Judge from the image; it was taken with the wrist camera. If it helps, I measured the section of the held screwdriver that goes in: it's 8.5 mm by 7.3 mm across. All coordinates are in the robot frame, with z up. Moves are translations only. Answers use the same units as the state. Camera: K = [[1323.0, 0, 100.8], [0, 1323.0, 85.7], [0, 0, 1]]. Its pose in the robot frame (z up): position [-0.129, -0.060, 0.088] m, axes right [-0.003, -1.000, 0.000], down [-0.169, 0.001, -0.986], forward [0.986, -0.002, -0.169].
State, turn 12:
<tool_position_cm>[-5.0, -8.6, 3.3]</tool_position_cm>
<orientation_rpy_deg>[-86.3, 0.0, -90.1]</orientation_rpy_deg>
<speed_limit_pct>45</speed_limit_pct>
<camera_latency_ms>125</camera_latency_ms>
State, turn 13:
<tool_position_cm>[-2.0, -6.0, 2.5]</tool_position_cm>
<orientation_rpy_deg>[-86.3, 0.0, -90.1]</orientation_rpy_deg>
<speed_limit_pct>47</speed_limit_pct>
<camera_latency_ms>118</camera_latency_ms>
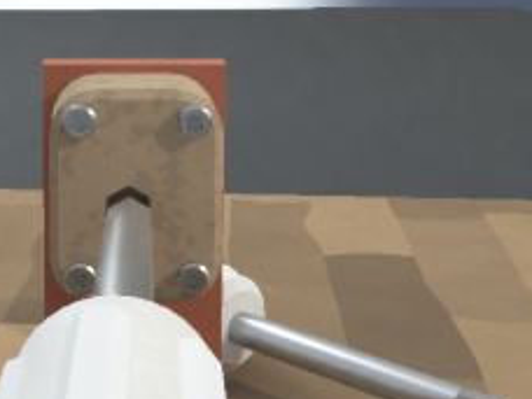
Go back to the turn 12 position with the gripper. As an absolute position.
[-5.0, -8.6, 3.3]
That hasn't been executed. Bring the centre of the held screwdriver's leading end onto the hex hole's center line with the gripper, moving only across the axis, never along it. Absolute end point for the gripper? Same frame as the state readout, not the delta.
[-2.0, -6.0, 2.5]
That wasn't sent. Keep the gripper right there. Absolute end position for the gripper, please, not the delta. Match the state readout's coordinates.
[-2.0, -6.0, 2.5]
